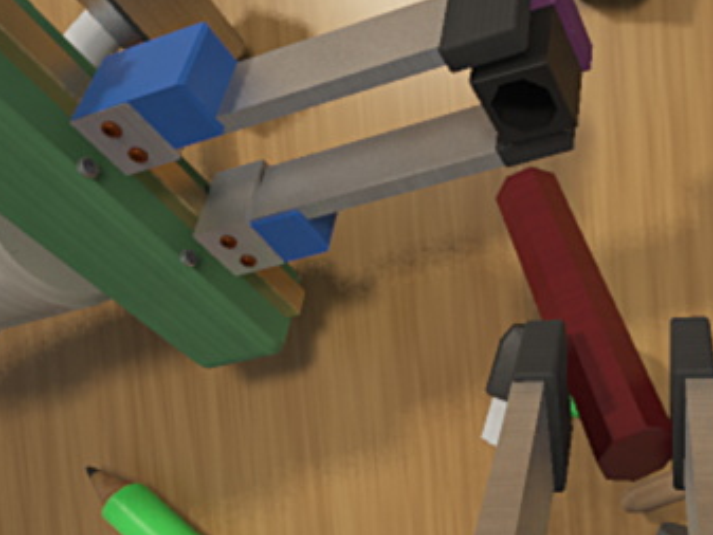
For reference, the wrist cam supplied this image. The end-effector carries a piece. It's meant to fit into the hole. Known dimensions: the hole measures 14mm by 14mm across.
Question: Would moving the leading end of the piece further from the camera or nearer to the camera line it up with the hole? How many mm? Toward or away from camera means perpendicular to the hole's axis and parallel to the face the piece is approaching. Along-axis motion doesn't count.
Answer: Nearer, 3.4 mm
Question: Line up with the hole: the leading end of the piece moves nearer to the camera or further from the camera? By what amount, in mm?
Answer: Nearer, 3.4 mm
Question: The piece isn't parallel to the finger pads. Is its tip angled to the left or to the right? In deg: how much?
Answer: Left, 19°
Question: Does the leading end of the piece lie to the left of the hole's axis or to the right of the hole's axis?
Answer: Right
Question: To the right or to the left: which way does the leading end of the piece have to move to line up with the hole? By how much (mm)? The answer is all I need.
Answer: Left, 3.5 mm
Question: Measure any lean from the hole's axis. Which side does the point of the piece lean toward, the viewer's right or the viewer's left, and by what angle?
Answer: The viewer's left, 18°
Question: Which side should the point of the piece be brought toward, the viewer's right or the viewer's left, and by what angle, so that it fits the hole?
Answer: The viewer's right, 18°
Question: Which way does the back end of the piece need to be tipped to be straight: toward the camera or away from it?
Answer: The back end needs to be tipped away from the camera.
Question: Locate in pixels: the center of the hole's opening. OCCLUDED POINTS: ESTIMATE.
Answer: (524, 106)
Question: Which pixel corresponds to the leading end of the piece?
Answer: (528, 194)
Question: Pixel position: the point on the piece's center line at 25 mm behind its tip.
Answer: (560, 270)
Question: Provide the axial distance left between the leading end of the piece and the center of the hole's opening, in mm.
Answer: 23.4 mm
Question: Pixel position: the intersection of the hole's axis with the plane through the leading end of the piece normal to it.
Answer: (513, 180)
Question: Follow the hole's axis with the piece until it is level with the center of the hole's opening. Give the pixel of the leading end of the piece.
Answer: (538, 121)
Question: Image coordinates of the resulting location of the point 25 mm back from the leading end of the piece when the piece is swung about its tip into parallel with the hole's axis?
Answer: (517, 285)
